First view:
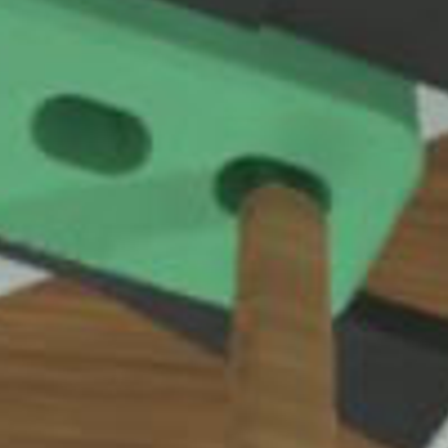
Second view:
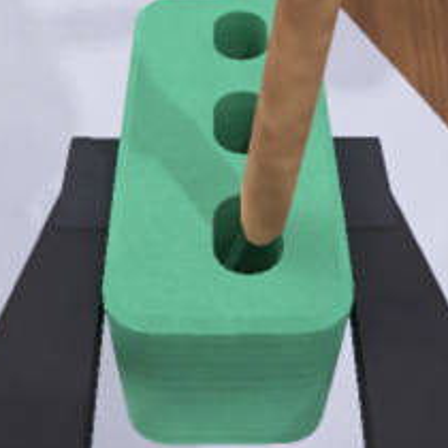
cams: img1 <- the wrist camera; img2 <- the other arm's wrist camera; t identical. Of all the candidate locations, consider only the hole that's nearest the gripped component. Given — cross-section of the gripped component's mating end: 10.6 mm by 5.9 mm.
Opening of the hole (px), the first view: (272, 194)
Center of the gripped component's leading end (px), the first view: (284, 200)
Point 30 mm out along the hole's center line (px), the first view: (269, 370)
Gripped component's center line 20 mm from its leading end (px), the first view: (283, 297)
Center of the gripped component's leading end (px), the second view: (258, 227)
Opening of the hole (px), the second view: (247, 232)
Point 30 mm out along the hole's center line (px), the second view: (254, 70)
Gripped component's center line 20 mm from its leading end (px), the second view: (282, 118)
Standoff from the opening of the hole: 2.4 mm
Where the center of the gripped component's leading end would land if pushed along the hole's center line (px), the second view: (257, 237)
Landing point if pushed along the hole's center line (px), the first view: (284, 187)
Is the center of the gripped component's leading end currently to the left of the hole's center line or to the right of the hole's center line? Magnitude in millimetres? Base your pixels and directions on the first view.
1.3 mm right
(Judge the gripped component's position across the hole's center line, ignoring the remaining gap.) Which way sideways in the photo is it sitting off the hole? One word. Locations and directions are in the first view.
right
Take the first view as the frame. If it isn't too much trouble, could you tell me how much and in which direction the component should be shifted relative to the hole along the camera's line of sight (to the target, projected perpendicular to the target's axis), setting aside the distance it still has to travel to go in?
1.0 mm away from the camera
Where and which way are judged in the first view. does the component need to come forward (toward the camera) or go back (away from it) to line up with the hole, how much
back, 1.0 mm
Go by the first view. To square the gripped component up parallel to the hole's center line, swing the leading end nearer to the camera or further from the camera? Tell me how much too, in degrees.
7° nearer
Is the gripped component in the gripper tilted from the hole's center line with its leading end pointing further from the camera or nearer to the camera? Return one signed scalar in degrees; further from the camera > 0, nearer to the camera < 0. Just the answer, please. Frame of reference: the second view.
-3
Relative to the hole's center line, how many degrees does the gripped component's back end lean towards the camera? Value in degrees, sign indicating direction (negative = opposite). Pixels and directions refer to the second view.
-3
